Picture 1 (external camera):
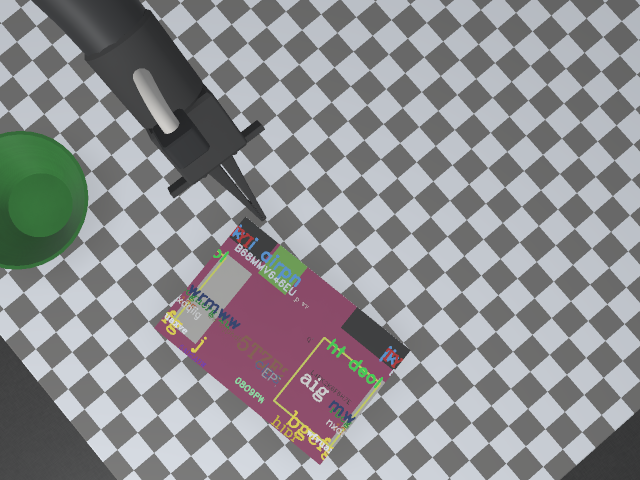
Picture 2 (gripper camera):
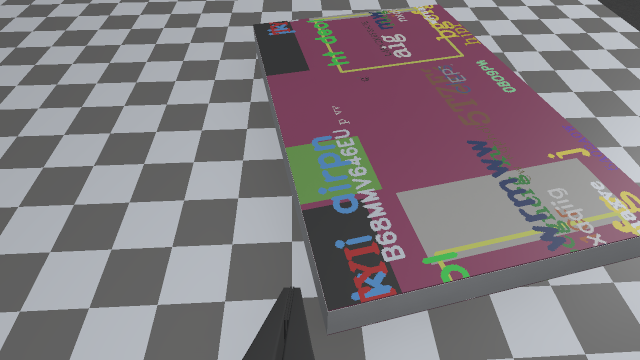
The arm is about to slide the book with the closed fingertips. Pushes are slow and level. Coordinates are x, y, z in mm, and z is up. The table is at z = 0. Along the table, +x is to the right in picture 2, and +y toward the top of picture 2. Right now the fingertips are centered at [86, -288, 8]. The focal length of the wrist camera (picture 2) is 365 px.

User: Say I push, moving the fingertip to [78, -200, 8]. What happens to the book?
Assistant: It slides along with almost no turn.
